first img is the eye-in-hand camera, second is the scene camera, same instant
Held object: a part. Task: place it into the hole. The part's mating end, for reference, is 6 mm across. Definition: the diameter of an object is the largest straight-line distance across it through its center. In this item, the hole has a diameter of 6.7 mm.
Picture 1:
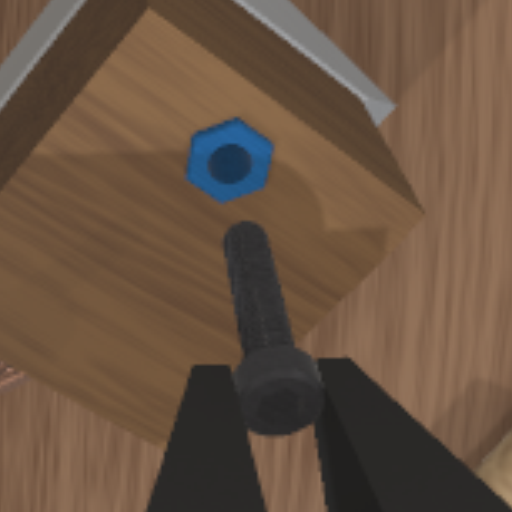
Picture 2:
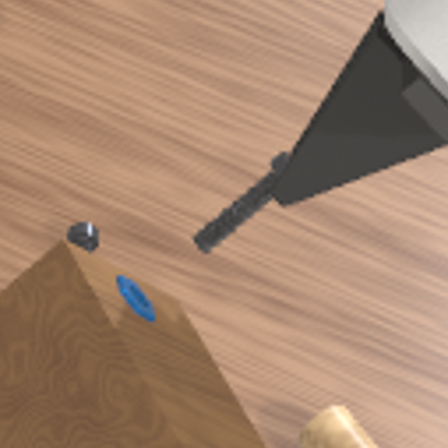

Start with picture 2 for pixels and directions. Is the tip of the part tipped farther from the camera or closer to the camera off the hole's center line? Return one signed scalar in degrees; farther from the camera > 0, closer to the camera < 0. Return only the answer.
0
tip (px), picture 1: (244, 239)
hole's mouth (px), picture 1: (230, 164)
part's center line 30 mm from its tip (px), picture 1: (277, 392)
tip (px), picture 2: (199, 245)
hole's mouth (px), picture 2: (138, 296)
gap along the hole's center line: 0.0210 m
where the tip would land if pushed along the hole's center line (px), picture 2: (138, 296)
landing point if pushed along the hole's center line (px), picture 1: (228, 164)
